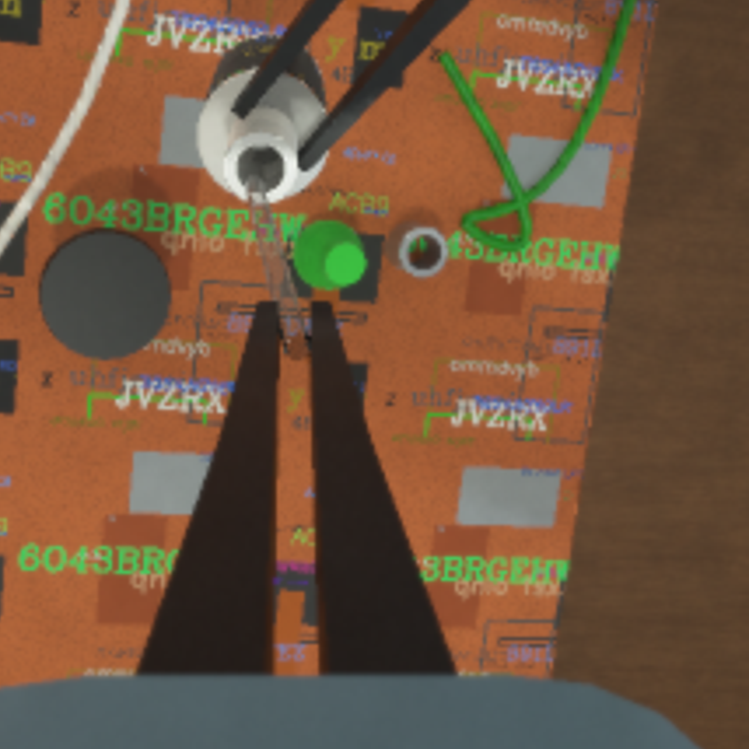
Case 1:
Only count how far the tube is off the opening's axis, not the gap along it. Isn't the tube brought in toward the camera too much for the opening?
No
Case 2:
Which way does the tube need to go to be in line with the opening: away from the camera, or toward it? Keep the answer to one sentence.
It needs to go toward the camera.
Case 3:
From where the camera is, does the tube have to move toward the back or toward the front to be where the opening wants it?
front
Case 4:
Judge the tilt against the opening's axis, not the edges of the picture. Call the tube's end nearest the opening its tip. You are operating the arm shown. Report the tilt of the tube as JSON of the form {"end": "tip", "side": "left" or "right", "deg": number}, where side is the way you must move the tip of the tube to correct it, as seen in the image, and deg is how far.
{"end": "tip", "side": "right", "deg": 6}
